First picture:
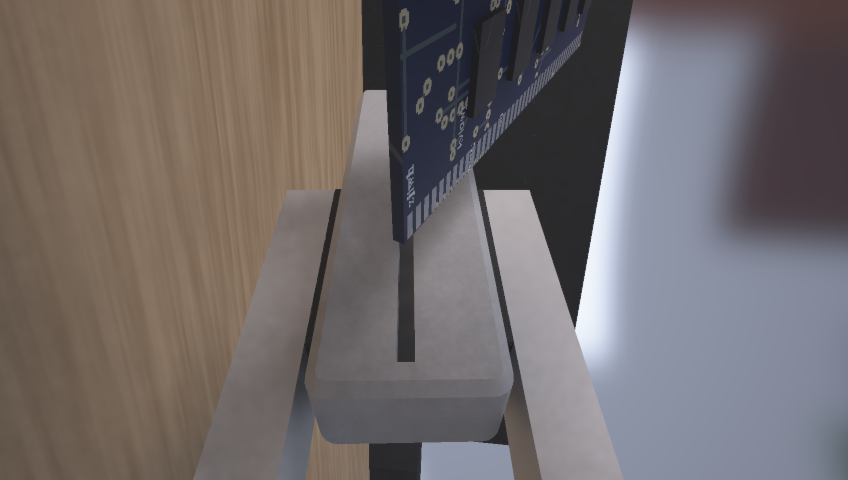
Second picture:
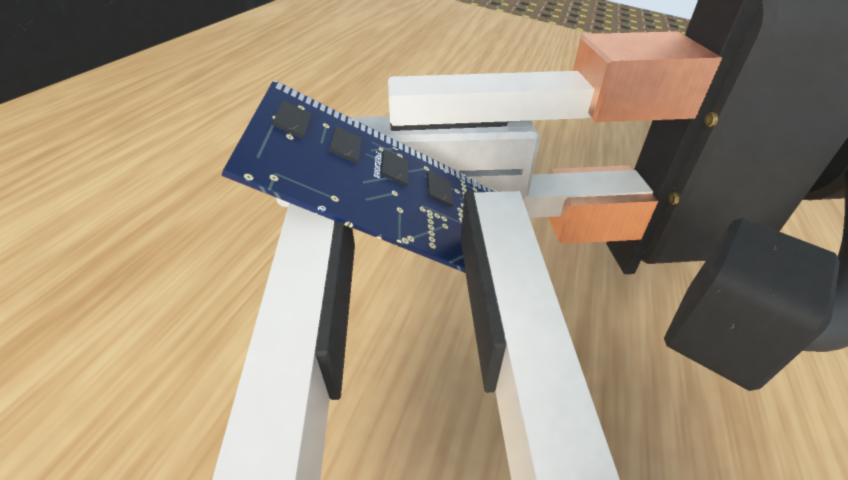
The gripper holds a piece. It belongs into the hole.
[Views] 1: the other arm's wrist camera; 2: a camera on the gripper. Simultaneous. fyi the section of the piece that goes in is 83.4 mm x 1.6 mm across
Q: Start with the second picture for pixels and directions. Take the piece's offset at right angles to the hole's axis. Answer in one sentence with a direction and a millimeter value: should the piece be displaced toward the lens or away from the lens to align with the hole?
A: It should be displaced 20.6 mm away from the lens.
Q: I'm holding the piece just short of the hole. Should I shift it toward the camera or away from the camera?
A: I should shift it away from the camera.
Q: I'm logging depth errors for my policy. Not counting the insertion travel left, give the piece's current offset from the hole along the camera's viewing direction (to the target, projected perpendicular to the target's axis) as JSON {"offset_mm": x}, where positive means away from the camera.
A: {"offset_mm": -20.6}
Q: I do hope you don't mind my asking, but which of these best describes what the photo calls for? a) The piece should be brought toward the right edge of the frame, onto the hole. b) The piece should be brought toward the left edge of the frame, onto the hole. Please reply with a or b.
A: b
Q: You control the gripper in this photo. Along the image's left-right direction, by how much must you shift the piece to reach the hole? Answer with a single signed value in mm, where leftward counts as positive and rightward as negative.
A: +1.5 mm
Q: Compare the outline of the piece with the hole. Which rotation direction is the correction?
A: Counterclockwise
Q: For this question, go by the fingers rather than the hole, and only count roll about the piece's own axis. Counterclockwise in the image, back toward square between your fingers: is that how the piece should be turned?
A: Yes
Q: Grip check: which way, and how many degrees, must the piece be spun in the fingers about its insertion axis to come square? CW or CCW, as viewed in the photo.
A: CCW 31°
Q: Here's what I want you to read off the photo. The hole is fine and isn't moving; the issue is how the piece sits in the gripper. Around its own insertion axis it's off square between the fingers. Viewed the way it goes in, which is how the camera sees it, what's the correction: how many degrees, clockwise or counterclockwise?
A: 31 degrees counterclockwise
